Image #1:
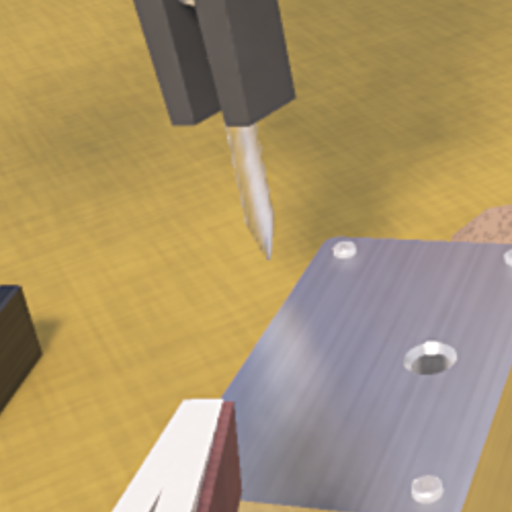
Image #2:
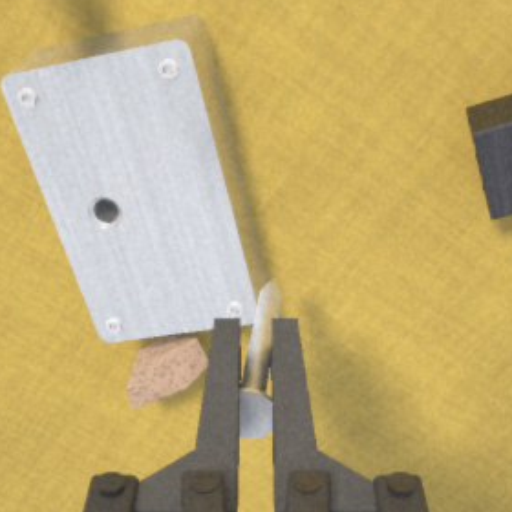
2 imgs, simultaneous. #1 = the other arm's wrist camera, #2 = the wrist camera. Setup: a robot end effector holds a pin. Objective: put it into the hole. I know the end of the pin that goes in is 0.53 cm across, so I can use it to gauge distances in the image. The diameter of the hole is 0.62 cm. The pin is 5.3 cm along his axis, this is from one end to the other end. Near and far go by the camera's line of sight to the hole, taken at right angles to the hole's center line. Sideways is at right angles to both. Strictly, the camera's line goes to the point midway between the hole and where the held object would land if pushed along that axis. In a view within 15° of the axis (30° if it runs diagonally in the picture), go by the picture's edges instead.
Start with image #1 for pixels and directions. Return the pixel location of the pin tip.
(268,259)

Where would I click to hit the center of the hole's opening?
(430,358)

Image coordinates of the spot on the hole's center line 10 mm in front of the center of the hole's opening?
(423,306)

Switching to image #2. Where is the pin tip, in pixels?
(273,279)

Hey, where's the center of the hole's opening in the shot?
(104,213)

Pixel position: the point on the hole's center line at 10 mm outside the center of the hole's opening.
(93,232)

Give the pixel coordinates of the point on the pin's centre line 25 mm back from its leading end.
(263,335)

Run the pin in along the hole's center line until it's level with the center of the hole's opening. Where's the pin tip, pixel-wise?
(274,273)

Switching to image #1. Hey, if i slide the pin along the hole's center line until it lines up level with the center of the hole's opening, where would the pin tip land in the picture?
(270,272)

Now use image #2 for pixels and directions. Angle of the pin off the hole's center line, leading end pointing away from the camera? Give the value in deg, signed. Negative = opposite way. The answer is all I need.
0

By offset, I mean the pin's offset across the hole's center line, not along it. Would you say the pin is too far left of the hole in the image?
No

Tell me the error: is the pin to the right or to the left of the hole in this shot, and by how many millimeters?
To the right, 43.6 millimeters

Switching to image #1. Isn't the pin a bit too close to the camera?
No

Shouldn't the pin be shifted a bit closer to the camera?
Yes

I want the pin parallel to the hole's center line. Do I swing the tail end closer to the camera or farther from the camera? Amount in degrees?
0 degrees
